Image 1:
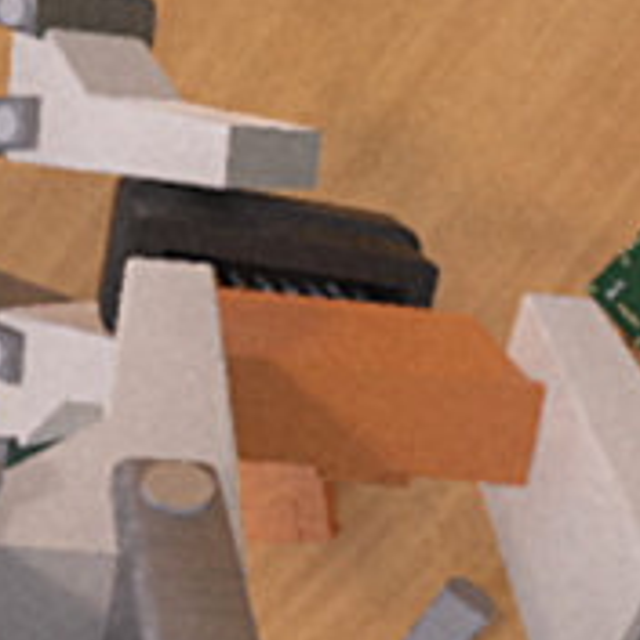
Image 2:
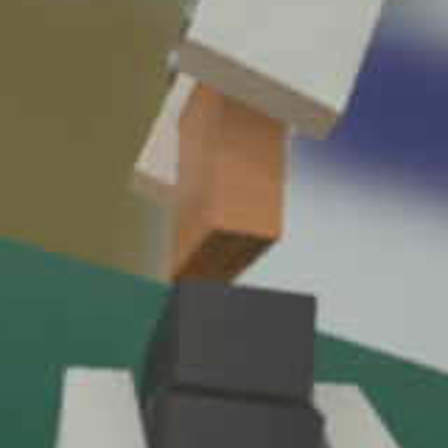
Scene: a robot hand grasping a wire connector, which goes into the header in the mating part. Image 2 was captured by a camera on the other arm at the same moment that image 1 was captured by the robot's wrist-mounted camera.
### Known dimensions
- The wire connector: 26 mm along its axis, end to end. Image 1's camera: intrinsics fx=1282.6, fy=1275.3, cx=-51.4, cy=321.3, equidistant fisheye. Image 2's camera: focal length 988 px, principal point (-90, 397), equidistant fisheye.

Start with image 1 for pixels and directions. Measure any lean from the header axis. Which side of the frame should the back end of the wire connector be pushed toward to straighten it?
Right
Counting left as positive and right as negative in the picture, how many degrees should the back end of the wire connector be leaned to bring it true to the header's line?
-5°
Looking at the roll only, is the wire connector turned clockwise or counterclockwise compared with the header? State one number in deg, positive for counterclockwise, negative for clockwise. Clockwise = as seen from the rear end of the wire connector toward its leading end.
4
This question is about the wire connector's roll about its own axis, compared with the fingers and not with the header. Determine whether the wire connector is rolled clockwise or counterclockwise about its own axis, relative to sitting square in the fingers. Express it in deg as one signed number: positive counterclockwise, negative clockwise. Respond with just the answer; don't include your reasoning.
0
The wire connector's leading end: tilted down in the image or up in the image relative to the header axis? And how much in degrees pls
1° down
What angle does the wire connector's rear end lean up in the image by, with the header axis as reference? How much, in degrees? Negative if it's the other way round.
1
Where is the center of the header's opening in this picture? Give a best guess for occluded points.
(280, 308)
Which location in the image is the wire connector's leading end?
(338, 340)
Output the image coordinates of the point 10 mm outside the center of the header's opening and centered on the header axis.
(297, 333)
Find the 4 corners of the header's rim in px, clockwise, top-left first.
(164, 248), (407, 288), (390, 366), (150, 328)
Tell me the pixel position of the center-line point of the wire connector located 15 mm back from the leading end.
(358, 383)
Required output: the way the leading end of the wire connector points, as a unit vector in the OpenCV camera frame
[0.17, -0.25, 0.95]
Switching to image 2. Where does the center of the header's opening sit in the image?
(220, 330)
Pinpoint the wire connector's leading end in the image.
(219, 263)
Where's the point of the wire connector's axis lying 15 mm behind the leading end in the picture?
(226, 154)
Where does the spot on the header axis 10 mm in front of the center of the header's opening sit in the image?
(225, 253)
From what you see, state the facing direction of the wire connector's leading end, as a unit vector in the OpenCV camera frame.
[-0.14, 0.98, -0.10]
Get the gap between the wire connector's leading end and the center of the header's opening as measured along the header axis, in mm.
10
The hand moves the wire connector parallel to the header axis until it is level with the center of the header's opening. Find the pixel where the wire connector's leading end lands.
(214, 340)
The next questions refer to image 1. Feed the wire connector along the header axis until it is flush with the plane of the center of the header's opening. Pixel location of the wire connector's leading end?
(318, 314)
